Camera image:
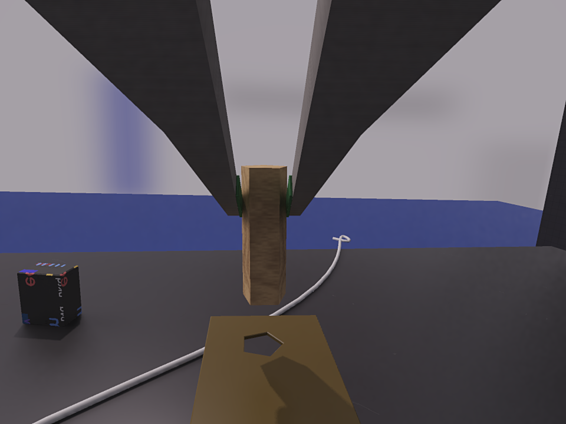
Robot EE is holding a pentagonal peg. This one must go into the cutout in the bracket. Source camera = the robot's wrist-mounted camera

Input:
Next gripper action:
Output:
Tilt the pentagonal peg's top 2 degrees to the right, pivoting on its tip. Turn it 15 degrees clockwise, as seen from its top. Move the pentagonal peg 5.3 mm further from the camera. Then slide it straight in.
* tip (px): [264, 296]
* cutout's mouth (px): [261, 343]
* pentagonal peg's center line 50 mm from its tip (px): [264, 171]
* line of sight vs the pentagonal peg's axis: 64 degrees
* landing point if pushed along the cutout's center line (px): [262, 350]
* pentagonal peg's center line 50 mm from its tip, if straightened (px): [269, 171]
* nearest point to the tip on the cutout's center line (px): [264, 290]
